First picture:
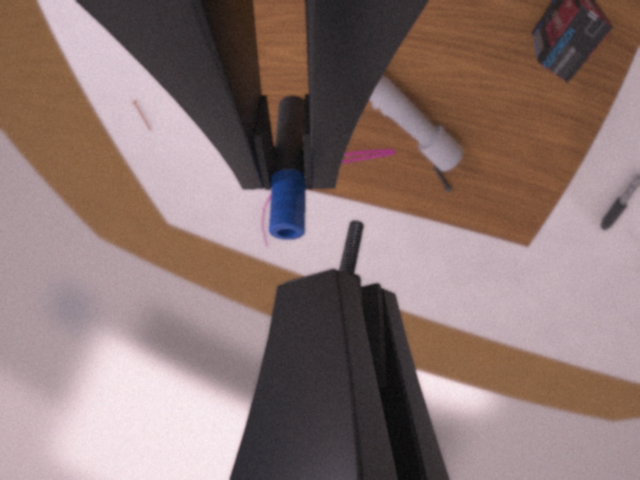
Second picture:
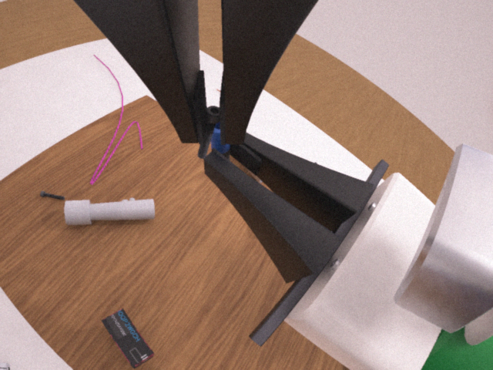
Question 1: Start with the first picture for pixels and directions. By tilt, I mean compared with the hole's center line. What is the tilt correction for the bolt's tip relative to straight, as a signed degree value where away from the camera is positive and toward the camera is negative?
-7°
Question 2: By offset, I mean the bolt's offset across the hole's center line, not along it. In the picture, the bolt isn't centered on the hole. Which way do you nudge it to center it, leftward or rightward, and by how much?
Leftward, 18.2 mm
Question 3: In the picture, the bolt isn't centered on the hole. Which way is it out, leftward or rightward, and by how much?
Rightward, 18.2 mm
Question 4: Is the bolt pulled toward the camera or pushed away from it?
pulled
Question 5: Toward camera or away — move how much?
6.4 mm away from the camera.
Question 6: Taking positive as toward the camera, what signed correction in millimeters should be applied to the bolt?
-6.4 mm
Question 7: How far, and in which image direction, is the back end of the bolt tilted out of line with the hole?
13° to the left
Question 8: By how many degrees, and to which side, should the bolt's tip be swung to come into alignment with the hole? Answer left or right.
13 degrees, left
